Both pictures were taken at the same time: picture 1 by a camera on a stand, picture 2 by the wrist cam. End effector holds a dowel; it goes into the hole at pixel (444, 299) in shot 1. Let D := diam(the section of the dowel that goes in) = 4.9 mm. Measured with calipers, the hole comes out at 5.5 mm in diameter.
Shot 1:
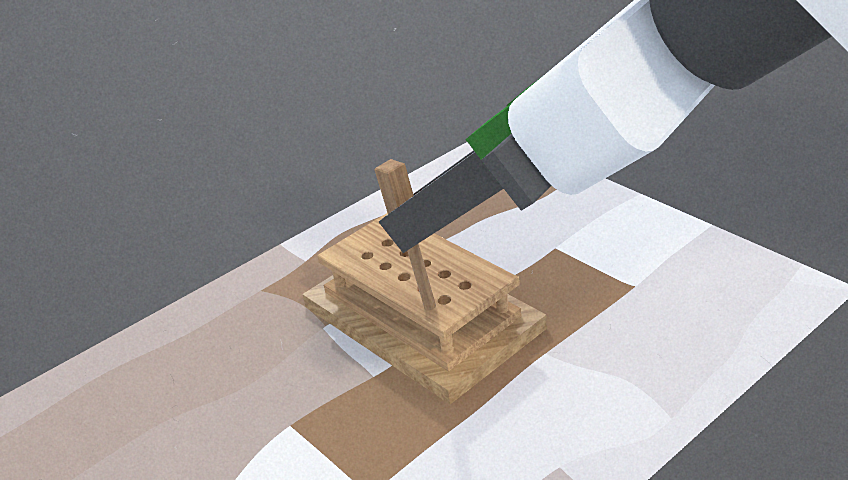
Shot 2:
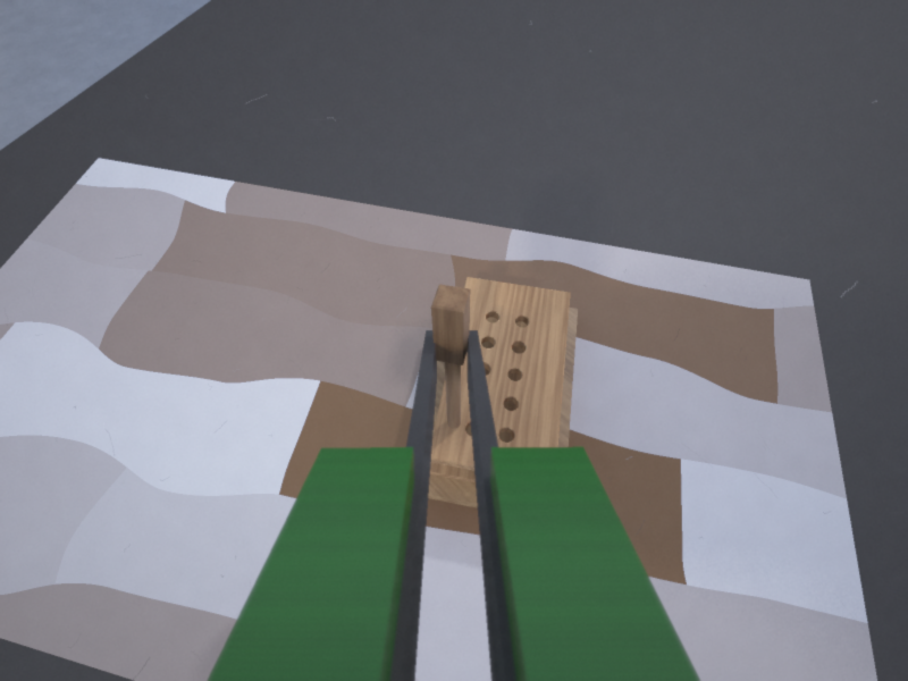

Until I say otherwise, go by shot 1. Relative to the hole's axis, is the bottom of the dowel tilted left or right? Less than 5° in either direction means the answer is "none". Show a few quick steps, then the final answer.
Bottom at [430, 306]
50 mm back along its center line: [399, 200]
If it were straight, that would be at [416, 203]
The difference has a component of 16.6 px left
At about 2.67 px/mm, that's 16.6 / 2.67 = 6.2 mm
Its back end leans asin(6.2 / 50) = 7° that way, so its bottom points right
=> right
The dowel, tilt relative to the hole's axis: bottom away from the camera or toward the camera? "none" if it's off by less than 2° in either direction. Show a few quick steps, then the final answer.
If it were straight, the dowel would be seen about 51° from end-on
It's seen about 56° from end-on
Its back end leans 56 - 51 = 5° away from the camera, so its bottom points toward the camera
=> toward
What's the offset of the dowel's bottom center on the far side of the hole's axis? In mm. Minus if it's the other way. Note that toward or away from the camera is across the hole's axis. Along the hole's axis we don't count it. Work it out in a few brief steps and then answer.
Shot 1: bottom at [430, 306], hole at [444, 299]
Shot 2: bottom at [454, 422], hole at [473, 428]
Let g be the gap along the axis, d the offset away from shot 1's camera, and s the offset to the right in shot 1
s ≈ -6.0 mm
In shot 1 it looks -2.1 mm out along the axis: 0.78 g + 0.63 d + 0.01 s = -2.1
In shot 2 it looks -7.0 mm across the axis (right is positive): 0.68 d + 0.73 s = -7.0
Solving: g = 0.5 mm, d = -3.9 mm
=> -3.9
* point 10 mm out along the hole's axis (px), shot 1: [441, 280]
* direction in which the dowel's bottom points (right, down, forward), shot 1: [0.23, 0.83, 0.50]
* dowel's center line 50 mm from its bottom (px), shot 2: [451, 334]
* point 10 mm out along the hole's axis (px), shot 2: [474, 418]
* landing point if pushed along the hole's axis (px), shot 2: [454, 422]
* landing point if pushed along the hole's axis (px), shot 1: [430, 307]
